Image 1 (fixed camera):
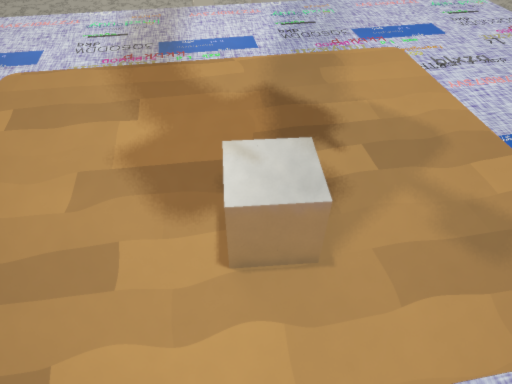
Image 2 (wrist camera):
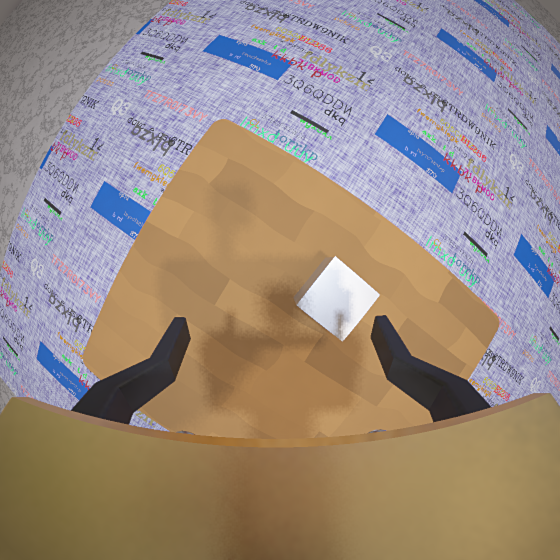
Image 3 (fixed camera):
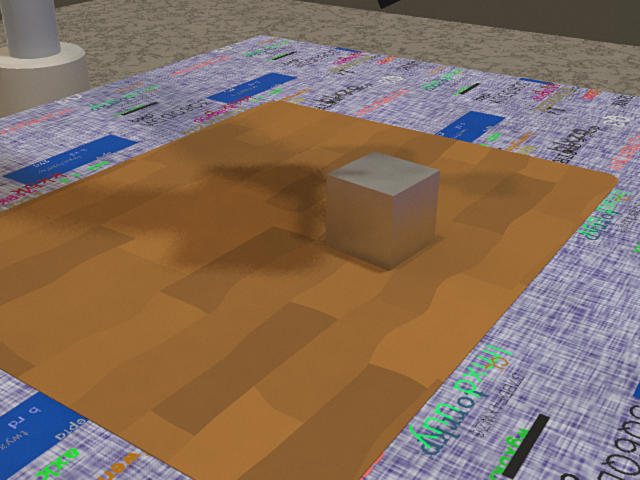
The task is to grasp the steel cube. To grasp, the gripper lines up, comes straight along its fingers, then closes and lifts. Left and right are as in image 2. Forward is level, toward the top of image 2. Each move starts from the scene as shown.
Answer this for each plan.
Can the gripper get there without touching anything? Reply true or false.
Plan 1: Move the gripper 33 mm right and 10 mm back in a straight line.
true
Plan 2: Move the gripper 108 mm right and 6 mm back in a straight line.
true
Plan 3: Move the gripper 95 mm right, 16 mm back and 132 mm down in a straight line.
false
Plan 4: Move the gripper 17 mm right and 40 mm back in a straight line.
true
